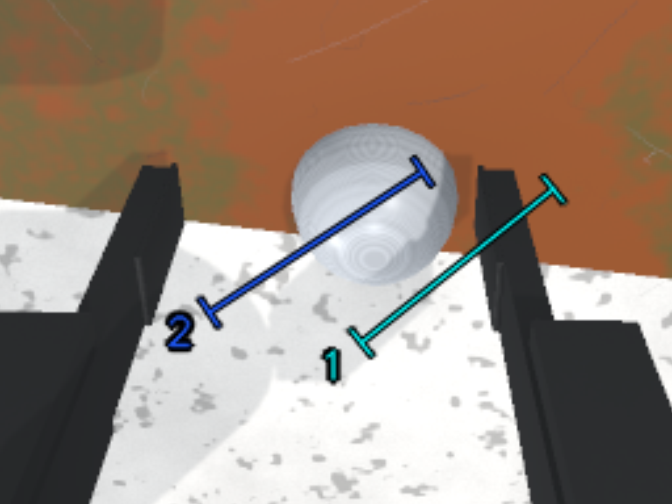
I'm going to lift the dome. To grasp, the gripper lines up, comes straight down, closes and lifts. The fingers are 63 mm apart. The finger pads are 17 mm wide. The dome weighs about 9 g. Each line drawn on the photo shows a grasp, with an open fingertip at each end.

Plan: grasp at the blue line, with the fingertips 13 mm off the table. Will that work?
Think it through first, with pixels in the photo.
Open fingertips: [209, 312] and [422, 171]
Way in: clear.
The fingers overlap it by 6 mm from their tips.
They meet a corner or a slope.
That's too steep for friction to hold.
Answer: No
